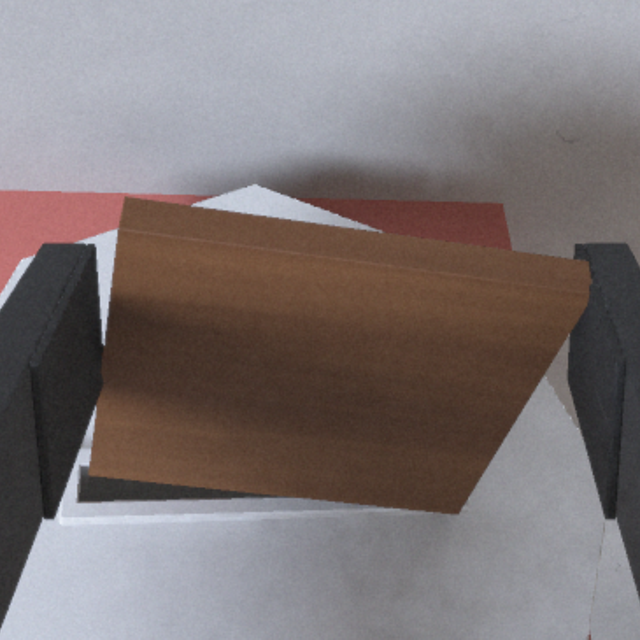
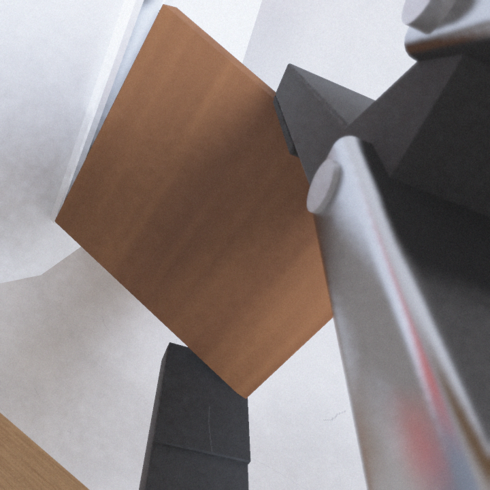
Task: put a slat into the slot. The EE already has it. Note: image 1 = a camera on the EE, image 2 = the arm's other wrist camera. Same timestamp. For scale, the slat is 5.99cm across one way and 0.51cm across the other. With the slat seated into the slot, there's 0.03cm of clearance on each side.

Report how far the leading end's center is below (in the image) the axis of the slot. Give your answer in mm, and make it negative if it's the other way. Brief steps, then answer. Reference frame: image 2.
Leading end at (107,126), slot at (109,120)
Gap along the axis ≈ 0.8 mm
Pushed straight in, it lands at (105,124)
Its miss has a component of 5.2 px toward the bottom of the picture
Scale that way ≈ 4.35 px/mm
Offset = 5.2 / 4.35 = 1.2 mm
So: 1.2
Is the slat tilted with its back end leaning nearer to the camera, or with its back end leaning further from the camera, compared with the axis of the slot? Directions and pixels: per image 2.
further
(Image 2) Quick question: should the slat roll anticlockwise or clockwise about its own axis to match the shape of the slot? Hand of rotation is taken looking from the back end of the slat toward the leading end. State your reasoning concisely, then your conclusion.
Across its leading end, its midline runs from (61,218) to (169,5)
Matched to the slot, that would run from (71,214) to (158,3)
So it's rolled about 7° clockwise
So: anticlockwise
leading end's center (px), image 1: (277,480)
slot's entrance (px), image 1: (271,478)
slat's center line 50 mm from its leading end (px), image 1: (338,314)
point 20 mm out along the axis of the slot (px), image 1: (289,426)
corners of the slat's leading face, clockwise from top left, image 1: (93,445), (456,485), (457,515), (88,475)
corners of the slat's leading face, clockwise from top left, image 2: (162,3), (176,6), (68,215), (54,221)
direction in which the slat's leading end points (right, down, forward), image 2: [-0.74, -0.67, 0.09]
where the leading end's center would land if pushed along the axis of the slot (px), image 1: (277,482)
